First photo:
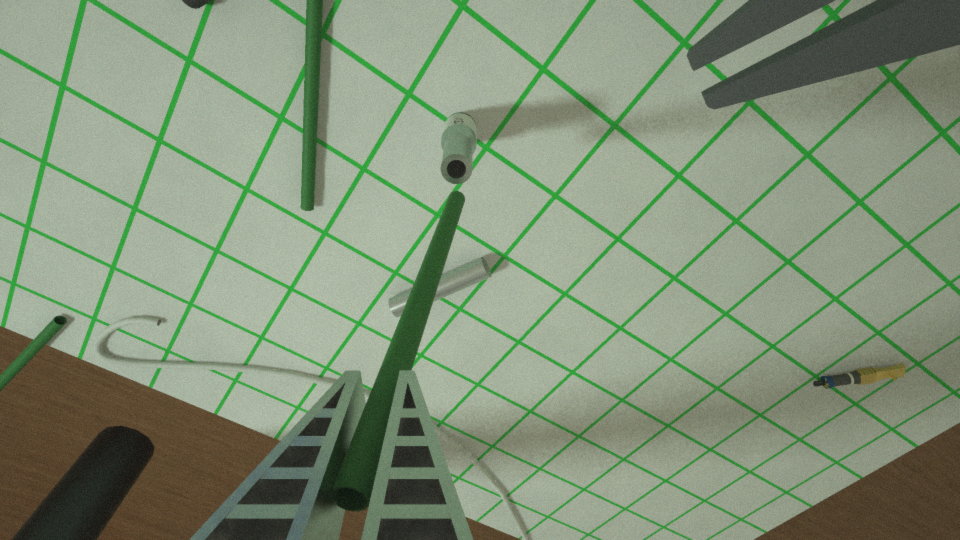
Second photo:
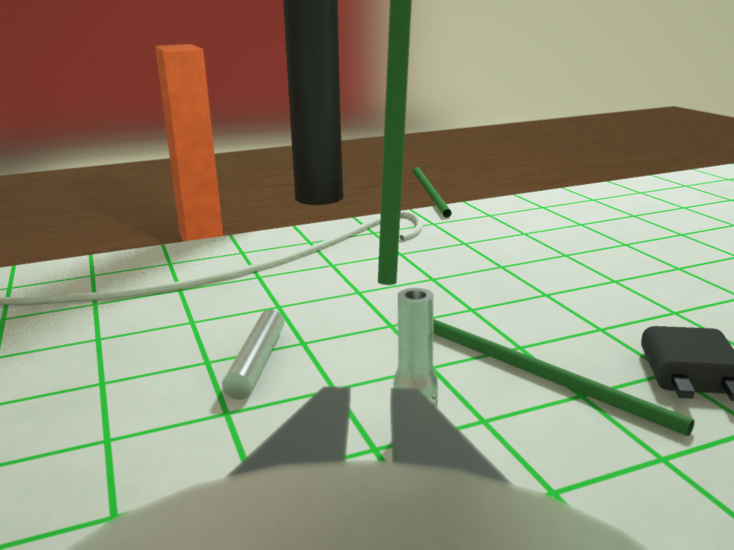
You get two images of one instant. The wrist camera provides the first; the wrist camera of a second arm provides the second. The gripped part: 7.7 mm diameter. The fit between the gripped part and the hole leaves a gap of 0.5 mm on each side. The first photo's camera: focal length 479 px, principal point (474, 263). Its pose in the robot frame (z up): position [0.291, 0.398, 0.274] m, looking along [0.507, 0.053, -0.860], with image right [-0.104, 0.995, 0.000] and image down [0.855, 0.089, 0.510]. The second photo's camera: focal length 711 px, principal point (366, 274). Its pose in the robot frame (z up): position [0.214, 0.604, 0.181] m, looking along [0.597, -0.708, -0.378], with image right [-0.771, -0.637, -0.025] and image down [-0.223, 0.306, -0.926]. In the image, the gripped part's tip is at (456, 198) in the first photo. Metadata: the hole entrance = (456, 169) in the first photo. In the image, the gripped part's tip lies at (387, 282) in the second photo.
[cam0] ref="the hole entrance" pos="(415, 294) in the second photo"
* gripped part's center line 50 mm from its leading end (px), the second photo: (393, 156)
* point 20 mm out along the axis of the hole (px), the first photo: (454, 185)
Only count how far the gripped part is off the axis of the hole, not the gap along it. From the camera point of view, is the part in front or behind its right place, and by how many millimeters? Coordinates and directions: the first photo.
Behind, 13.1 mm
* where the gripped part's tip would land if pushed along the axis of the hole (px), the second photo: (387, 288)
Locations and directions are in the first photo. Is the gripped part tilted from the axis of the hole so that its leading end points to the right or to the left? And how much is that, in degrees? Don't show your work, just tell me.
right, 6.1 degrees
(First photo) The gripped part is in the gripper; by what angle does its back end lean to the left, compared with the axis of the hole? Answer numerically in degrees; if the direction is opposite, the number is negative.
6.1
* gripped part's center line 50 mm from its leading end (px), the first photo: (438, 251)
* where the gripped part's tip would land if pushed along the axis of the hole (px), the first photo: (456, 196)
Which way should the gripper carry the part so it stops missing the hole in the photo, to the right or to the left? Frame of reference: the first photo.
It should carry it to the left.
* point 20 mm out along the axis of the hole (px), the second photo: (415, 246)
